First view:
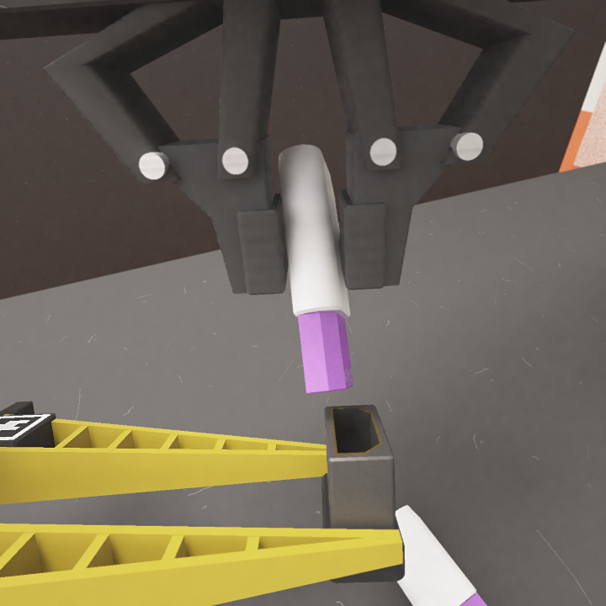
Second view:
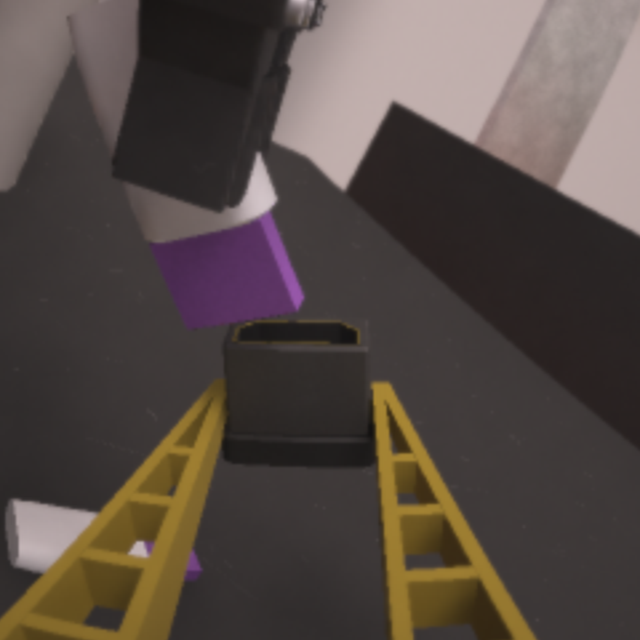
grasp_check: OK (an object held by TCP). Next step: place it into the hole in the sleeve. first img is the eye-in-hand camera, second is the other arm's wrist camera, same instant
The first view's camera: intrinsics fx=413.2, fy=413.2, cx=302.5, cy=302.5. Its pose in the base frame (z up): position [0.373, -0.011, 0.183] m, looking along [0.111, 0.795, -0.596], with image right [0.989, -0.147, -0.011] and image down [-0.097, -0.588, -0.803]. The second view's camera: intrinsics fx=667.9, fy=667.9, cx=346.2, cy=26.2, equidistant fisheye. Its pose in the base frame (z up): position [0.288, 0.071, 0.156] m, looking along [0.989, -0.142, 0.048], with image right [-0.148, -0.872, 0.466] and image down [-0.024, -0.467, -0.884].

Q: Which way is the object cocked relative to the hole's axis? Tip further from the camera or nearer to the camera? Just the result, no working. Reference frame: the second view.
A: further

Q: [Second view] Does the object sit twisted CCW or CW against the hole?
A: It sits twisted 10° CW.

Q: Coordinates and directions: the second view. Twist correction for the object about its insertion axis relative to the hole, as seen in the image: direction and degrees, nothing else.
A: counterclockwise 10°

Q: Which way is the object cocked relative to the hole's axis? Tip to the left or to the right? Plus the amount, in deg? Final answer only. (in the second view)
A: right, 19°

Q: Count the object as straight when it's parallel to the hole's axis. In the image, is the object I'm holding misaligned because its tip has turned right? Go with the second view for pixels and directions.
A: Yes

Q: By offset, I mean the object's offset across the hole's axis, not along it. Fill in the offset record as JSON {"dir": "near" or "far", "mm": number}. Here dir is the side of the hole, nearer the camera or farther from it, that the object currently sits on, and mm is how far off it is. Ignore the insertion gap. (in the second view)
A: {"dir": "near", "mm": 2.9}

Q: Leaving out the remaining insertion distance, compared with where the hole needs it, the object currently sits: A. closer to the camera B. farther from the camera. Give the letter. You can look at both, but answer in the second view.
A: A

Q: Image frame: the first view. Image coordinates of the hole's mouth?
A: [354, 427]

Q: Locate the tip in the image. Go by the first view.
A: [333, 389]

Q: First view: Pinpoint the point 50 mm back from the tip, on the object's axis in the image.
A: [307, 179]

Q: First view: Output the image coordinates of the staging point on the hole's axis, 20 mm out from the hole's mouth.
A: [350, 332]

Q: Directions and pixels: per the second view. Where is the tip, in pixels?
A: [247, 310]

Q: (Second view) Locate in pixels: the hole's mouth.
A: [297, 332]

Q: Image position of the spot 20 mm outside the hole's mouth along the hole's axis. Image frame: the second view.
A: [295, 221]

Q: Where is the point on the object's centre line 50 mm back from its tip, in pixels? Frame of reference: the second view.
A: [133, 14]

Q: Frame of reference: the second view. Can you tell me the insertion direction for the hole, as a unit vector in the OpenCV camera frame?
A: [0.00, 1.00, 0.00]

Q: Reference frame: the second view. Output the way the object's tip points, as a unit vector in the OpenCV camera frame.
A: [0.32, 0.95, 0.07]

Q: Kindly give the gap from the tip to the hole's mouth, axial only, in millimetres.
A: 5.5 mm

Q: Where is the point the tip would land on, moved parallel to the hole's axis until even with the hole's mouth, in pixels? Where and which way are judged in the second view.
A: [249, 340]

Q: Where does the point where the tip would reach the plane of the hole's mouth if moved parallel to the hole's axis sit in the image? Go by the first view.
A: [334, 413]

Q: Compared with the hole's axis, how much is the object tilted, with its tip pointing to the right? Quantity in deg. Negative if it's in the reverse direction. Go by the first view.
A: +5

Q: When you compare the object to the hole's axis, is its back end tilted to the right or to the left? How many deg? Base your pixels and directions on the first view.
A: left, 5°

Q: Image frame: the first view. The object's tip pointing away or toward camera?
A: toward

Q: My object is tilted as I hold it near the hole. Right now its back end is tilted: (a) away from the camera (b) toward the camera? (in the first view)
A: a
